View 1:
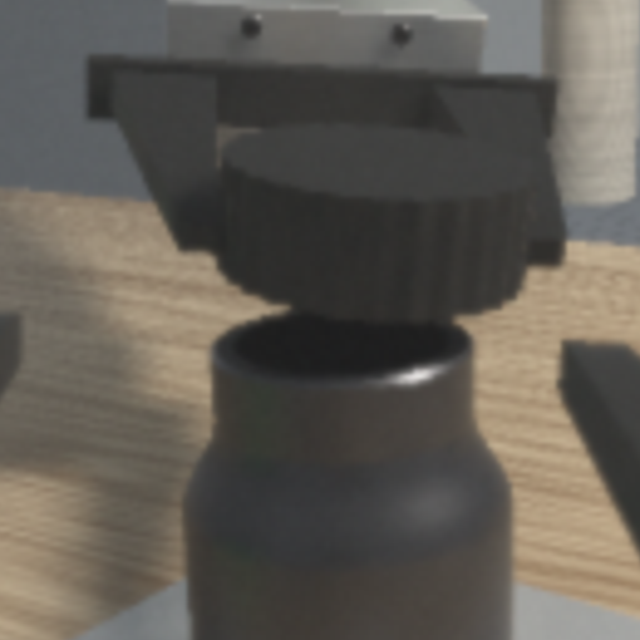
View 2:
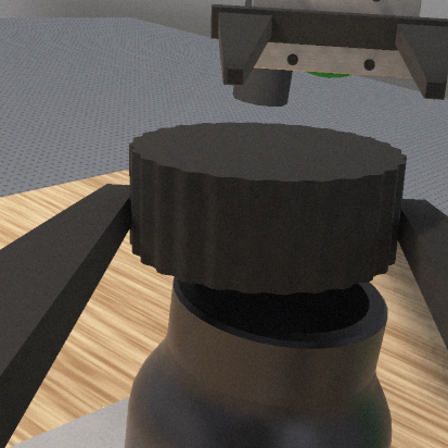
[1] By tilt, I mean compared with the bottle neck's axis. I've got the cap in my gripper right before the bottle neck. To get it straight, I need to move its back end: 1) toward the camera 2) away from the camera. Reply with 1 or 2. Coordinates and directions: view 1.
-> 2

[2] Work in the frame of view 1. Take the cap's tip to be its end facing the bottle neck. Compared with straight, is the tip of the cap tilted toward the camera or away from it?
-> The tip is tilted 3° away from the camera.

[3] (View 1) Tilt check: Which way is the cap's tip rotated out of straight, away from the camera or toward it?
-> The tip is rotated 3° away from the camera.

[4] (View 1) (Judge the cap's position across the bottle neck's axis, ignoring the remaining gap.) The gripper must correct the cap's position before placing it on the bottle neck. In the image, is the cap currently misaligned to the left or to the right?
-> To the right

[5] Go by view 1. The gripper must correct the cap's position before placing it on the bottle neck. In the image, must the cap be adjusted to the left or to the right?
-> To the left

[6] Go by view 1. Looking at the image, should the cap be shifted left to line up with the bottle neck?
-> Yes

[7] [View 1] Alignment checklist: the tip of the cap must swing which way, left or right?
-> right

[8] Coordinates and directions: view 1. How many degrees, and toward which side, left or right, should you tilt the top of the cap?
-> 6 degrees, left

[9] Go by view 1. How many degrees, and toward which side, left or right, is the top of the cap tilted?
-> 6 degrees, right

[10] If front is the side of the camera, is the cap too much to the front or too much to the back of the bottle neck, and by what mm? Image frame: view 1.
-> Too much to the back, 3.9 mm.
